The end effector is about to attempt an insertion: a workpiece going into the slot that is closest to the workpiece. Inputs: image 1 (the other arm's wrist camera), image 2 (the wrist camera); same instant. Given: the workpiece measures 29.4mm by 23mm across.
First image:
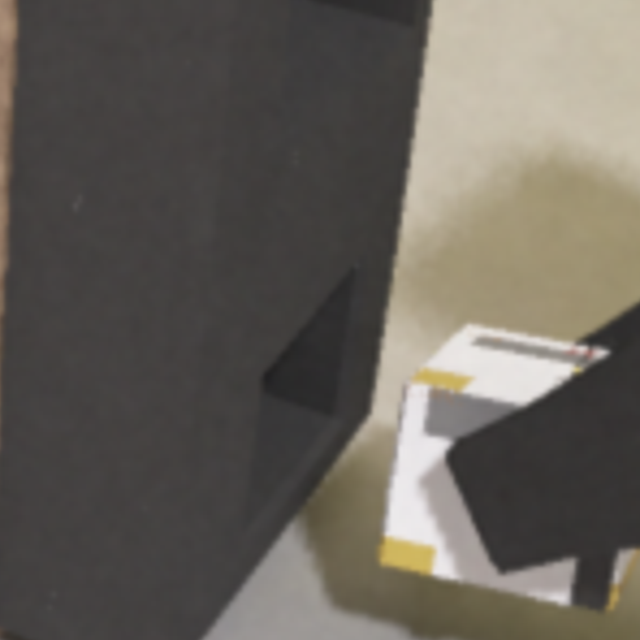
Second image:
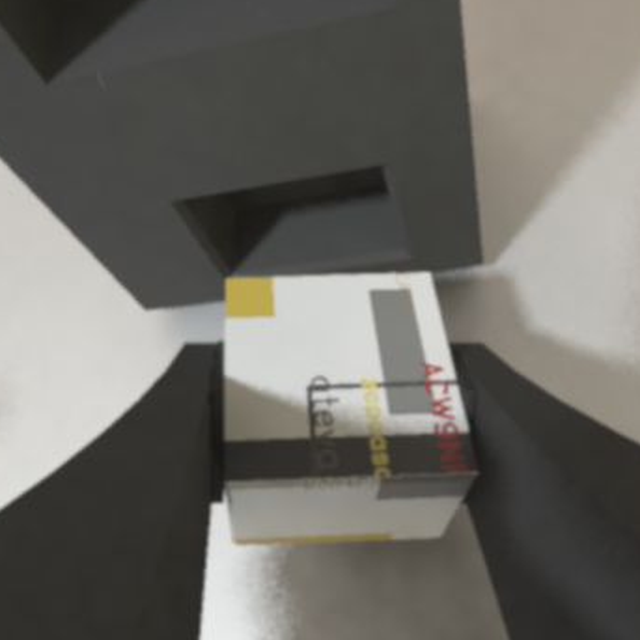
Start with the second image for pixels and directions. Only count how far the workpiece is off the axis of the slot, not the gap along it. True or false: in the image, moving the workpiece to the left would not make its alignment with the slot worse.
True
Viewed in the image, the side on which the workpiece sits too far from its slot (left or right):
Right
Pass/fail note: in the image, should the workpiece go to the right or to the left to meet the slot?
To the left
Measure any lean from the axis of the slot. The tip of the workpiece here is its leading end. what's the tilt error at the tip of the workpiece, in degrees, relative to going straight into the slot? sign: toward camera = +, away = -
-6°
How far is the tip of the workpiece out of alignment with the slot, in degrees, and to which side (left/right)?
2 degrees, left
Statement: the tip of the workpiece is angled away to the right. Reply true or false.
false
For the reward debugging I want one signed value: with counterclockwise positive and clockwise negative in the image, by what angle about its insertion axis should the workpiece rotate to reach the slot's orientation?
16°
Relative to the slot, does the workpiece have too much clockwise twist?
Yes.
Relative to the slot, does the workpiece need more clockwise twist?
No.
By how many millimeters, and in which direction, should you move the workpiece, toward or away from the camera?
1.5 mm toward the camera
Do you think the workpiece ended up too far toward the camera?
No
